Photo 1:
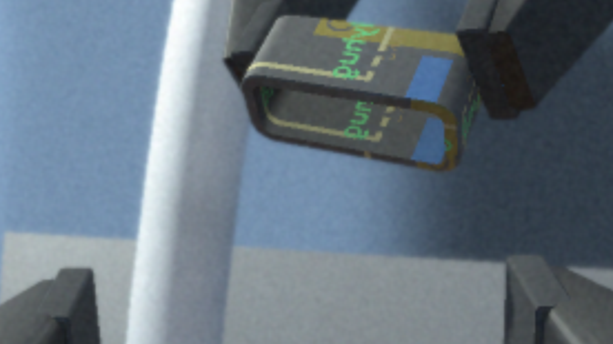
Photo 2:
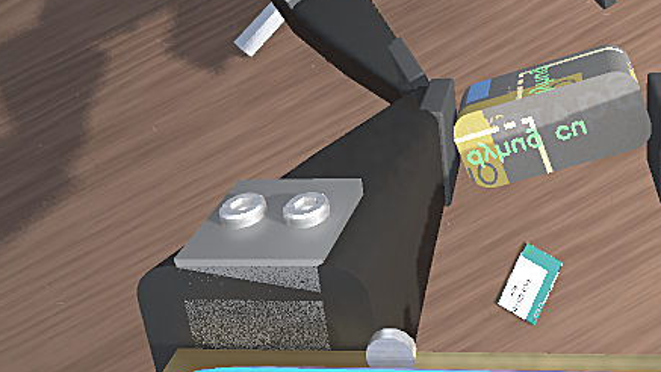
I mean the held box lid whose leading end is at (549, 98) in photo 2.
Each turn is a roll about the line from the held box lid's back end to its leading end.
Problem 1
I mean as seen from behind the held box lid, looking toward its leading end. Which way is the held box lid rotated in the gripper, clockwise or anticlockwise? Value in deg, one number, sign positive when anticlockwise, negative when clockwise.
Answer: 16
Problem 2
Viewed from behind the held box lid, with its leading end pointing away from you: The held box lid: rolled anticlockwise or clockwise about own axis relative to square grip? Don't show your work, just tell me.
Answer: Anticlockwise
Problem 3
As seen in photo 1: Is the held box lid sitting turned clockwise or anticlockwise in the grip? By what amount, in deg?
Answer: Clockwise, 16°
